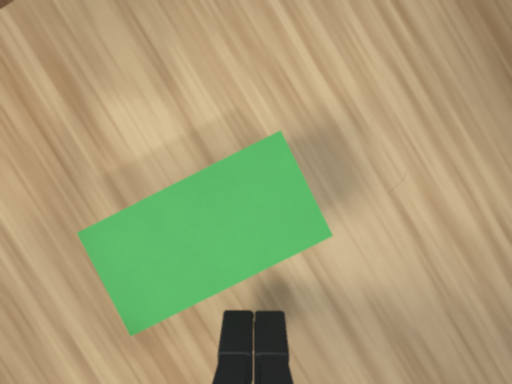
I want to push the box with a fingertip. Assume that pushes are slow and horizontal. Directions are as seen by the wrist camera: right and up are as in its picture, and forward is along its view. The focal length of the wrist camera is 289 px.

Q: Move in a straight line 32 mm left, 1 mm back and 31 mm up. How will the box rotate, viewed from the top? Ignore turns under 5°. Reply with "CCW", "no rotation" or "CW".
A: CW

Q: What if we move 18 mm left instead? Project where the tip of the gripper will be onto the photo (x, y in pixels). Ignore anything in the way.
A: [204, 327]

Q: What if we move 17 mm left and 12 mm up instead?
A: [208, 295]

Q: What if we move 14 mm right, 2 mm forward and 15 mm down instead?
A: [291, 365]
